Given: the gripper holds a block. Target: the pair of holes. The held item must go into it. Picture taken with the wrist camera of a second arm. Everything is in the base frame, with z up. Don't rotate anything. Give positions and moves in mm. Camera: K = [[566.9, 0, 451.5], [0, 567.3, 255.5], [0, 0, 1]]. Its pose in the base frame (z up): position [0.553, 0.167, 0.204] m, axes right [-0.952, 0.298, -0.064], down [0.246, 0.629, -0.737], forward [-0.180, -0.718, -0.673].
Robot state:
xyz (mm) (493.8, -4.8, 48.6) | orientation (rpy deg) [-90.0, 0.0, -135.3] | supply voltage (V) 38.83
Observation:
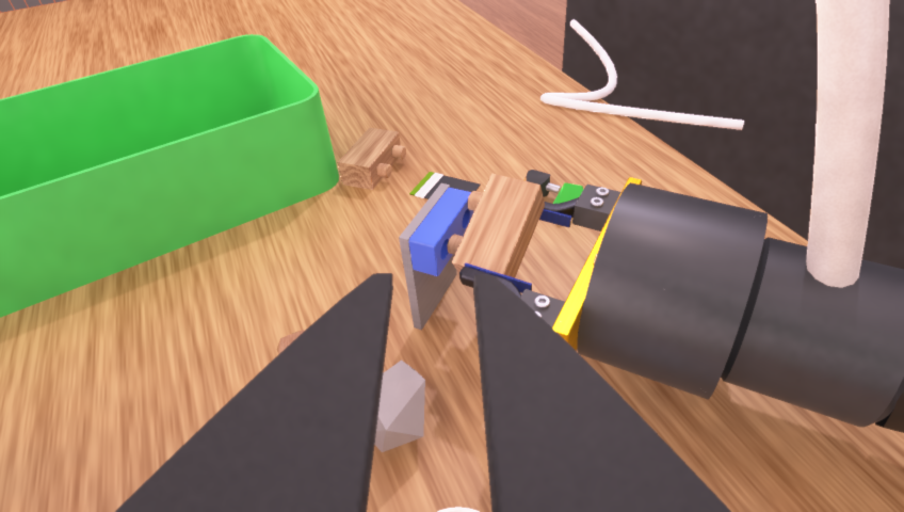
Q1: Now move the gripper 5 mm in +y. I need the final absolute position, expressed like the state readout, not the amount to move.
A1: (493.8, 0.2, 48.6)
